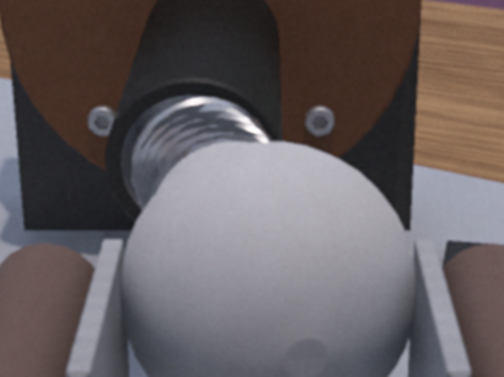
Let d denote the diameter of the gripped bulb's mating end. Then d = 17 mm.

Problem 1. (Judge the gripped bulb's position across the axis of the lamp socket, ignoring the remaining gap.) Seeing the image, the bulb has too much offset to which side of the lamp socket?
The right
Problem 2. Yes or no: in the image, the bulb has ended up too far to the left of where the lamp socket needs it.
No
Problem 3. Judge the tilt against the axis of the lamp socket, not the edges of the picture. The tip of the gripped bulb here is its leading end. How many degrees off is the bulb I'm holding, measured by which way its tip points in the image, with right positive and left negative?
-13°
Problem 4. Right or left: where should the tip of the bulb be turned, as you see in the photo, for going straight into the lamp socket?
right
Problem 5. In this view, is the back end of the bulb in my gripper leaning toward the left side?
No
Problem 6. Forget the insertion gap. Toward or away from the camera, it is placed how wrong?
Too much toward the camera
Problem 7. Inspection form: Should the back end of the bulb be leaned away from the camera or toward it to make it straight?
The back end should be leaned 2° away from the camera.
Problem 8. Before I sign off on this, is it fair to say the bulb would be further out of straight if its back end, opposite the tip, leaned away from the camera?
No
